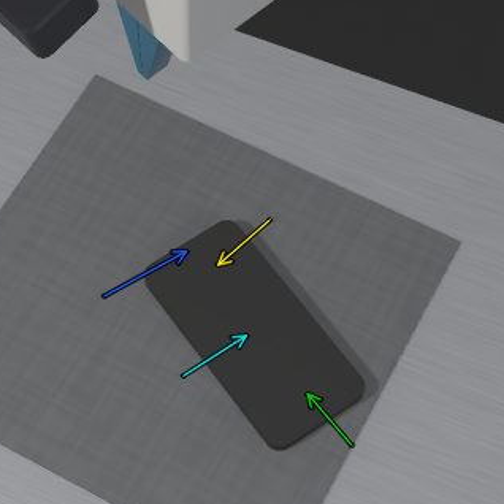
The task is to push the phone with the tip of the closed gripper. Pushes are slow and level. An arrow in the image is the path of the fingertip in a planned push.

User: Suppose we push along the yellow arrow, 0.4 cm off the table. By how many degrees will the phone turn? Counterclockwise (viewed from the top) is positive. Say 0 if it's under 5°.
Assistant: 18
